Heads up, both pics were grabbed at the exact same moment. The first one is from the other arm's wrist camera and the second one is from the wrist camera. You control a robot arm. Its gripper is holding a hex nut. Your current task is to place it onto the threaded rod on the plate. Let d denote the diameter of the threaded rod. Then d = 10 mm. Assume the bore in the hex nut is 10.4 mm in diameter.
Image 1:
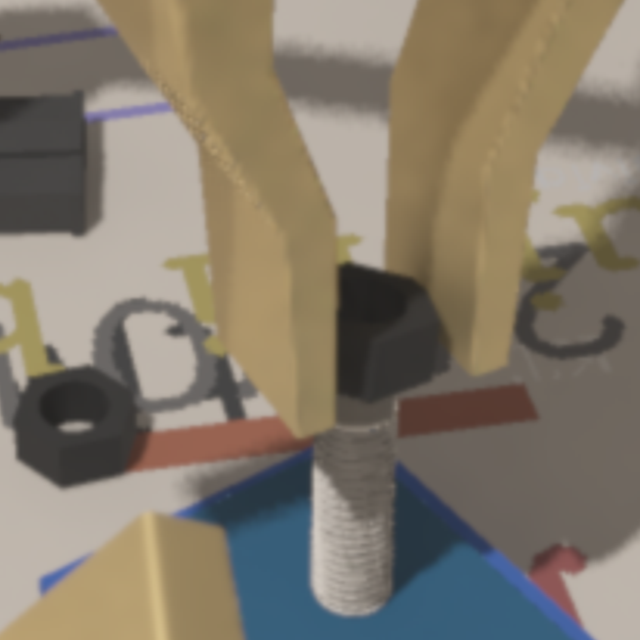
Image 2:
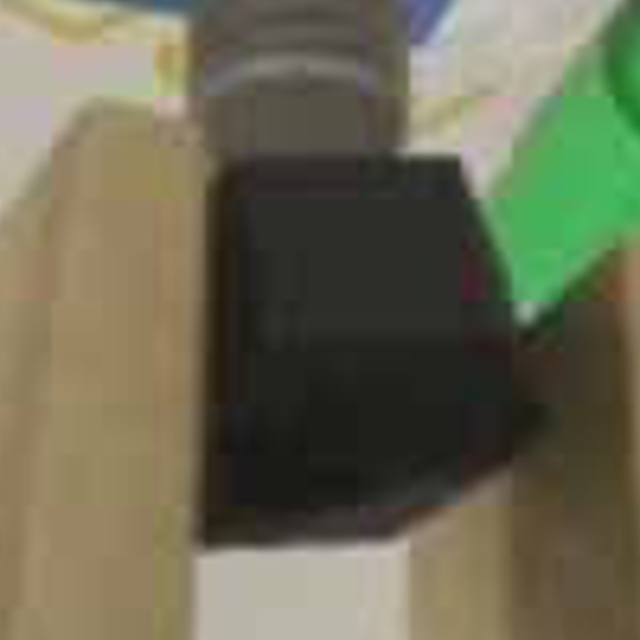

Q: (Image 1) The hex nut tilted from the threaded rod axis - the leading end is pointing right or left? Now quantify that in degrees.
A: Left, 4°

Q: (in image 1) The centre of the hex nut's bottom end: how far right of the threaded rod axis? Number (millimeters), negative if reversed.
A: 0

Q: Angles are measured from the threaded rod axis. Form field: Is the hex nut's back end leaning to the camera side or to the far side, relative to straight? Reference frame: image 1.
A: The back end leans 10° to the far side.

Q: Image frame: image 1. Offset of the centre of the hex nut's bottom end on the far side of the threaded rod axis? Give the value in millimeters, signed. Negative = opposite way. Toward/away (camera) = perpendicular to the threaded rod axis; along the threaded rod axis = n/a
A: 0
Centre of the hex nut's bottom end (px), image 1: (355, 362)
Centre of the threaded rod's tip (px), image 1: (355, 401)
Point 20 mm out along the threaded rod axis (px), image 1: (359, 273)
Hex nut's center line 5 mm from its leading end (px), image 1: (359, 326)
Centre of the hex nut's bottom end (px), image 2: (294, 264)
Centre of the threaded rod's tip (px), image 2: (298, 133)
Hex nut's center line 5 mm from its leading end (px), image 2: (318, 370)
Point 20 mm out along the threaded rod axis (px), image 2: (296, 582)
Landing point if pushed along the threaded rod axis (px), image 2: (295, 132)
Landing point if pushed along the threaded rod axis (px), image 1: (354, 401)

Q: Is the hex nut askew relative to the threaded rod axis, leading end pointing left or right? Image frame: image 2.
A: Left
